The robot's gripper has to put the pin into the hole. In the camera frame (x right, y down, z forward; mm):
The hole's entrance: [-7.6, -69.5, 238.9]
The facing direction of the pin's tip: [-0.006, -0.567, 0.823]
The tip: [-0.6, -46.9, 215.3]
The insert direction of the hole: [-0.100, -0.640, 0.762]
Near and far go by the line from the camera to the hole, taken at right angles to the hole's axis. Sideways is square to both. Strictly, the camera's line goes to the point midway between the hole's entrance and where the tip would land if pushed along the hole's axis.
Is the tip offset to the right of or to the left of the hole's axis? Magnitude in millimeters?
Right, 3.3 mm
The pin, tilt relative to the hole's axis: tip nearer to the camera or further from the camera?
Further
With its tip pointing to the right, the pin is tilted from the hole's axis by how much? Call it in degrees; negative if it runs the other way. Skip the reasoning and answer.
4
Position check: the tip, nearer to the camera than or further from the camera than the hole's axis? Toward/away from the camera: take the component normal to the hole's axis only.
Further
